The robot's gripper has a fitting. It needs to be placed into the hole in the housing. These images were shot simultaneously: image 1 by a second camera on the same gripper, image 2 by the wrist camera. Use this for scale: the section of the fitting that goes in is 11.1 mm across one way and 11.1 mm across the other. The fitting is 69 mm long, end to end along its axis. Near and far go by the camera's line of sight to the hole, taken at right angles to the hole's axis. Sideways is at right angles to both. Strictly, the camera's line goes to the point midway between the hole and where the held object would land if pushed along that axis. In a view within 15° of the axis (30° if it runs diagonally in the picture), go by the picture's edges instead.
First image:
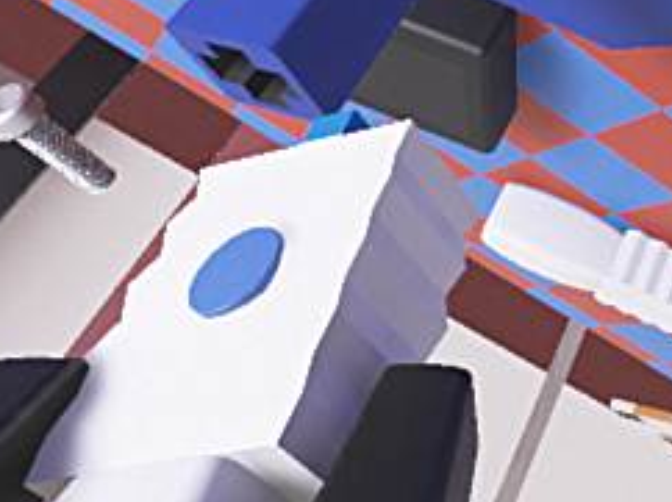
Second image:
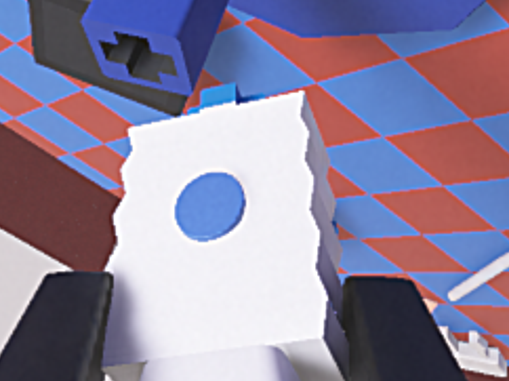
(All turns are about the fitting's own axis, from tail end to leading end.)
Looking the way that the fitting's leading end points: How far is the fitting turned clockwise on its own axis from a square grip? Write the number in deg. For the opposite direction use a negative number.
-18
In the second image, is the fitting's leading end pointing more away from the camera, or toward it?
away
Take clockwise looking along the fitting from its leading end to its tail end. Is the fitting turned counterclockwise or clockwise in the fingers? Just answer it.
clockwise
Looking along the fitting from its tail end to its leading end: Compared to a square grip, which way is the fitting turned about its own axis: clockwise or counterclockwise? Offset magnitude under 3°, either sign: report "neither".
counterclockwise
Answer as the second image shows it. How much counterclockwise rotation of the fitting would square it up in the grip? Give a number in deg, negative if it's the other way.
-18
